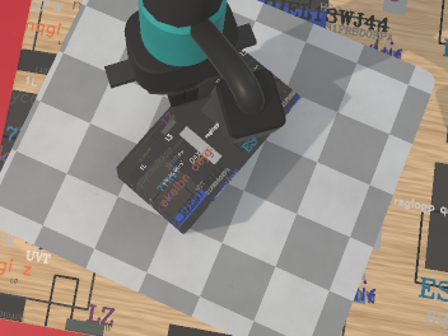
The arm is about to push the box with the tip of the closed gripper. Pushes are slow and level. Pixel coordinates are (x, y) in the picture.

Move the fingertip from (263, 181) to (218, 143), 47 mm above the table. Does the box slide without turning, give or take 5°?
Yes
